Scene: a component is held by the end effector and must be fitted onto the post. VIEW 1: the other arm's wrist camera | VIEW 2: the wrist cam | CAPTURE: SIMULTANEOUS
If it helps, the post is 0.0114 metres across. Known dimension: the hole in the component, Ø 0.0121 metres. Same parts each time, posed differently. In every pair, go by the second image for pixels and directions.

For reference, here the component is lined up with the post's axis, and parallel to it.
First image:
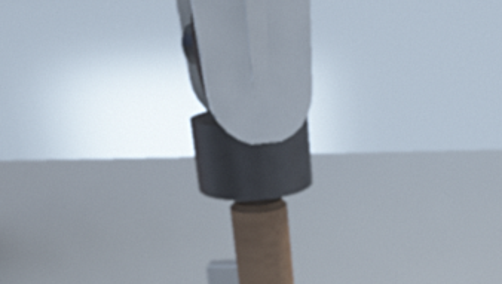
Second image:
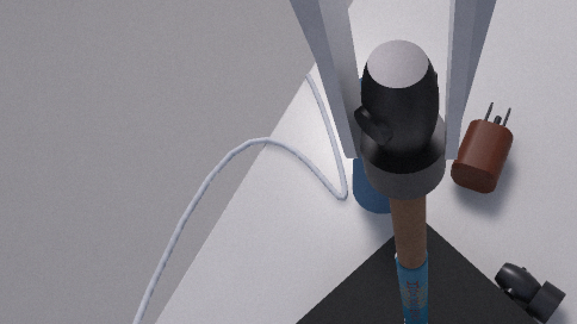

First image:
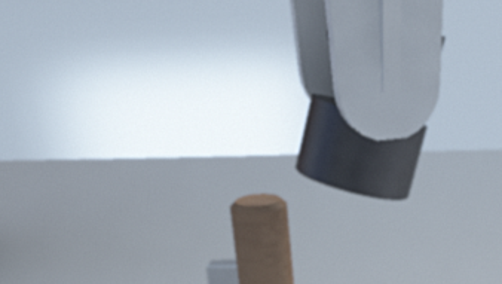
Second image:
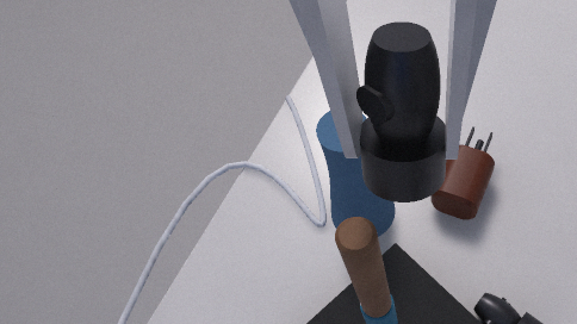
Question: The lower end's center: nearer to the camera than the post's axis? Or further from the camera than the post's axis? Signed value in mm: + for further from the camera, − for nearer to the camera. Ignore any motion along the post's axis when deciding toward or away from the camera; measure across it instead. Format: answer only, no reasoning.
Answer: +13

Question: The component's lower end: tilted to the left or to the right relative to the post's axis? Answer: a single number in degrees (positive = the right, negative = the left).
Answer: -4

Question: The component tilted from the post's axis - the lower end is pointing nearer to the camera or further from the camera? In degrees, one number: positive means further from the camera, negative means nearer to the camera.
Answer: -17
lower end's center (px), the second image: (404, 173)

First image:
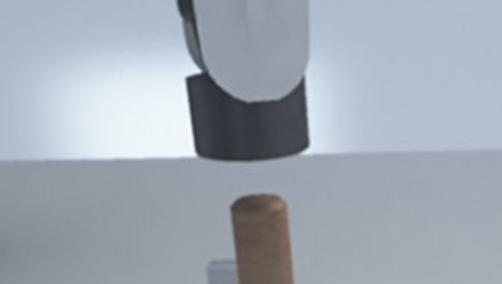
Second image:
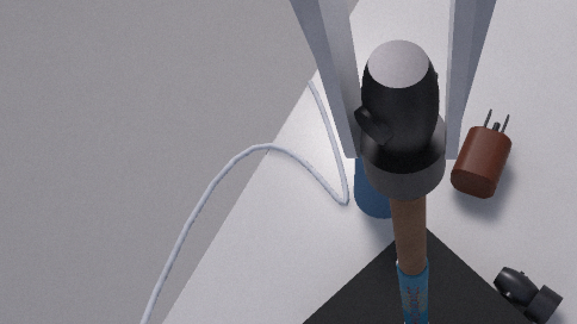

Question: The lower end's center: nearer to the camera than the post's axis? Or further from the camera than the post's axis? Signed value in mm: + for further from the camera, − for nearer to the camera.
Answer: 0

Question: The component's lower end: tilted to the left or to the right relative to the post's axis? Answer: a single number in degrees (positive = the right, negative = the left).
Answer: 0

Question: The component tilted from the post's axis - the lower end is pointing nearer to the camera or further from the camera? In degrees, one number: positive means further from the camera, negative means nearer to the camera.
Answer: 0
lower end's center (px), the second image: (404, 164)

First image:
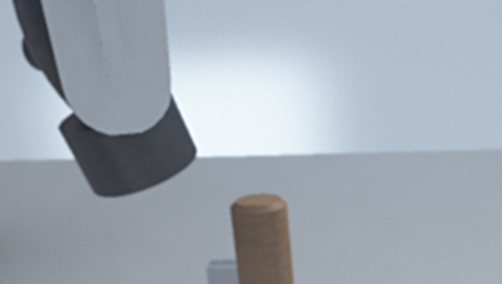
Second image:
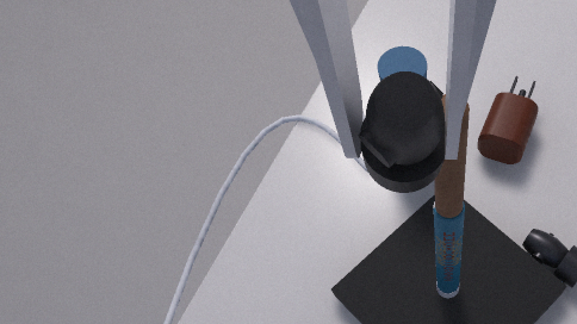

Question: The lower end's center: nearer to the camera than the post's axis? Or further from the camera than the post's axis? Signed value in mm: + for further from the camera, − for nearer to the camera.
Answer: -19

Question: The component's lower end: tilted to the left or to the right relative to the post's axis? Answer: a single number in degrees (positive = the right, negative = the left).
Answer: -4

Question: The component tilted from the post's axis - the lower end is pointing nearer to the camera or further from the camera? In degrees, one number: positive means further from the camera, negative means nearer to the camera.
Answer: +17
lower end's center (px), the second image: (403, 153)

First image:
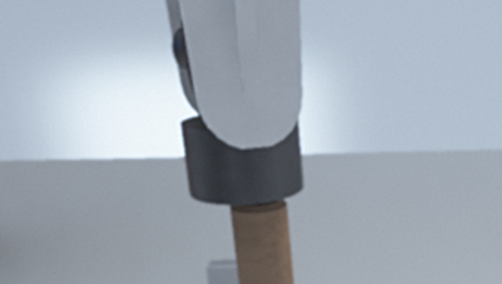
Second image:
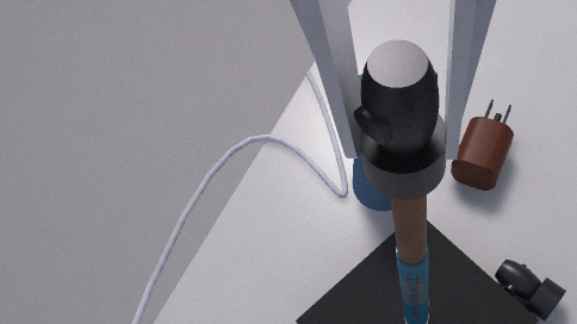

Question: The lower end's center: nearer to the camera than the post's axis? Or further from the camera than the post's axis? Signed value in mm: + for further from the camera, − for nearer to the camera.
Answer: -2

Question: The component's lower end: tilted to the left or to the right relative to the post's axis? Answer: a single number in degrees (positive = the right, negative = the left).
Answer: 0

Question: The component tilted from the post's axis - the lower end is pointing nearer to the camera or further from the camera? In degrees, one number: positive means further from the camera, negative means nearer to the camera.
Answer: 0
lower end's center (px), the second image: (405, 164)
